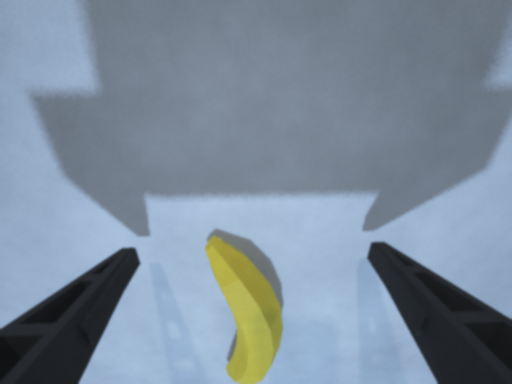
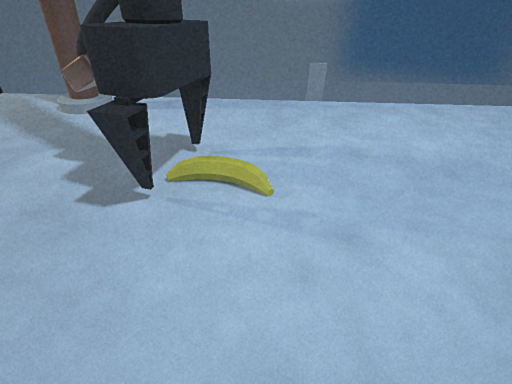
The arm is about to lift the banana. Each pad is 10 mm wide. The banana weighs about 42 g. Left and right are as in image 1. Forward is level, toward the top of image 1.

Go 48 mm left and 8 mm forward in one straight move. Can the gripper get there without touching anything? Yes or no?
Yes
